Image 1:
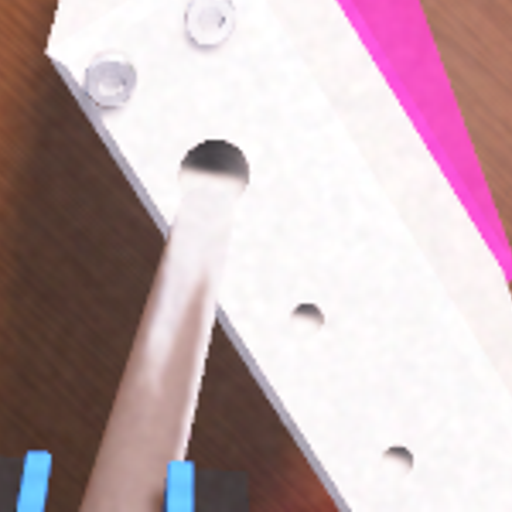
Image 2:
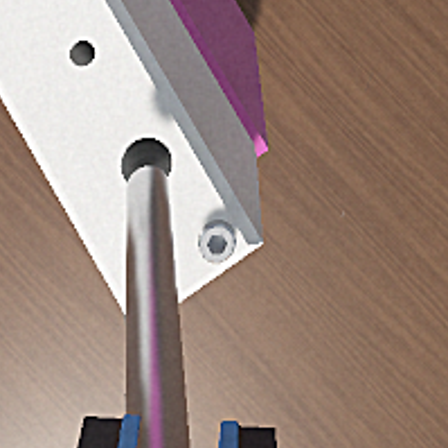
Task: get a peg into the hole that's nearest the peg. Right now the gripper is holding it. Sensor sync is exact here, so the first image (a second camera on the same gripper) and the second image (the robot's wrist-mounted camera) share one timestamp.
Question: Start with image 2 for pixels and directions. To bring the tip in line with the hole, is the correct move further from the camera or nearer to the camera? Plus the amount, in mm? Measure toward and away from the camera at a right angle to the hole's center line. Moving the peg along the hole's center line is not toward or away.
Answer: 0.1 mm nearer

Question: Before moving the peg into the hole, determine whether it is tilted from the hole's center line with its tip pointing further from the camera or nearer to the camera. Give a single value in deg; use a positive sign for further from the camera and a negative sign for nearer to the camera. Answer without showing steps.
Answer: -8
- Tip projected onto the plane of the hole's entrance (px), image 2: x=152, y=165
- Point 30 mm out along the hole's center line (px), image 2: x=123, y=253
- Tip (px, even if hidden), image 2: x=147, y=184
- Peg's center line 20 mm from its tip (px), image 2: x=151, y=272
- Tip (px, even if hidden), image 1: x=205, y=214
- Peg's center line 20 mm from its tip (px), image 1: x=178, y=315

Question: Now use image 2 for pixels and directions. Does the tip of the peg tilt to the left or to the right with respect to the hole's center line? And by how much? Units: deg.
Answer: 9 degrees left

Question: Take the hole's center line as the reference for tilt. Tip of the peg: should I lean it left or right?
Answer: Right.
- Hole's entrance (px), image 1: x=214, y=174
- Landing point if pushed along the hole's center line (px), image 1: x=206, y=172

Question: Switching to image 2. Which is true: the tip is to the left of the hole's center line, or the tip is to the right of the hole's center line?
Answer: Right

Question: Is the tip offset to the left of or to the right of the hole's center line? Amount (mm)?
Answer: 1.0 mm right
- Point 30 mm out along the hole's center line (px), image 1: x=215, y=380
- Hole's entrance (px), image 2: x=146, y=164
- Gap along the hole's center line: 7.5 mm

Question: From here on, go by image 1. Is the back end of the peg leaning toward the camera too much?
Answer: Yes
